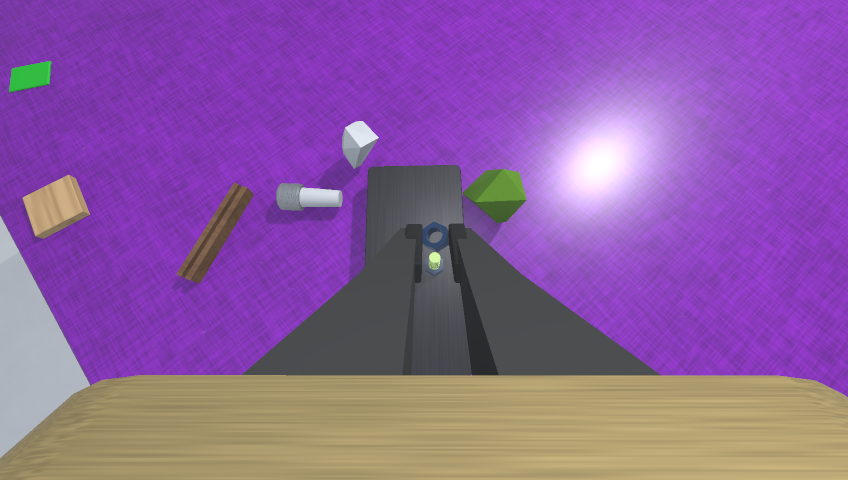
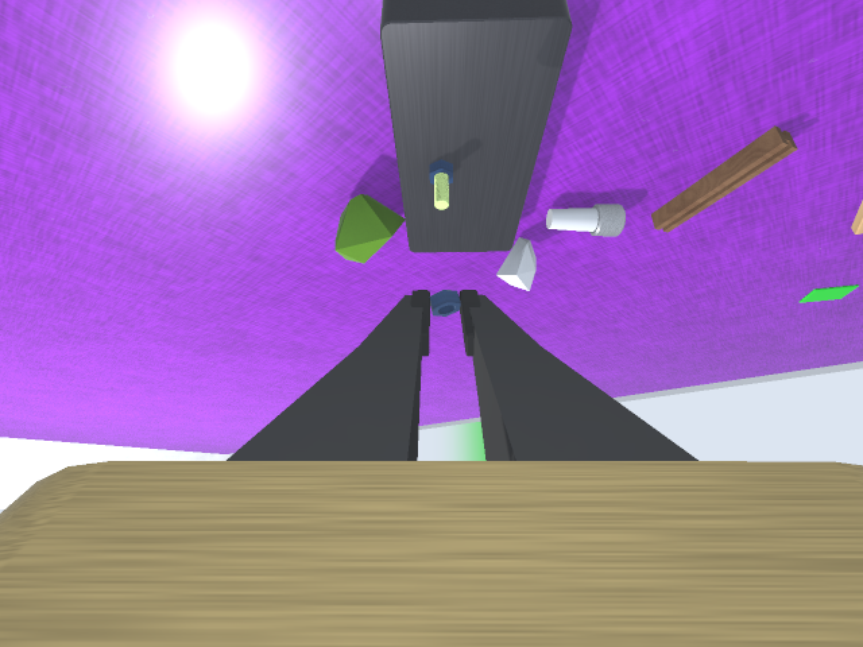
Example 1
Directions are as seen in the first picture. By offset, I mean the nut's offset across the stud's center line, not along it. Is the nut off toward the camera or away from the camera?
toward the camera
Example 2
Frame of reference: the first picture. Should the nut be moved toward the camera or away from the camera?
away from the camera
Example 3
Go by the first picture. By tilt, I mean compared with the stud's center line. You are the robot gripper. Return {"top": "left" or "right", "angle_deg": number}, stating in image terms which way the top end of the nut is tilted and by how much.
{"top": "left", "angle_deg": 12.8}
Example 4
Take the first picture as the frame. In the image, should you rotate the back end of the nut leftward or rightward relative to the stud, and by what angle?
Rightward, 12.8°
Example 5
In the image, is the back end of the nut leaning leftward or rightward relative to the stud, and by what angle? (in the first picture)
Leftward, 12.8°
